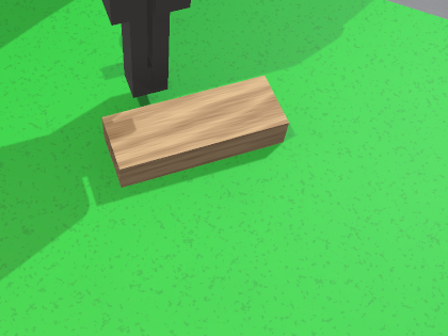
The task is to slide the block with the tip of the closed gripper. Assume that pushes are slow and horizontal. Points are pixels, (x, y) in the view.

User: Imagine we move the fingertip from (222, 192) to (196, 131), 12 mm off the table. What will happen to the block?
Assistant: It slides along with almost no turn.
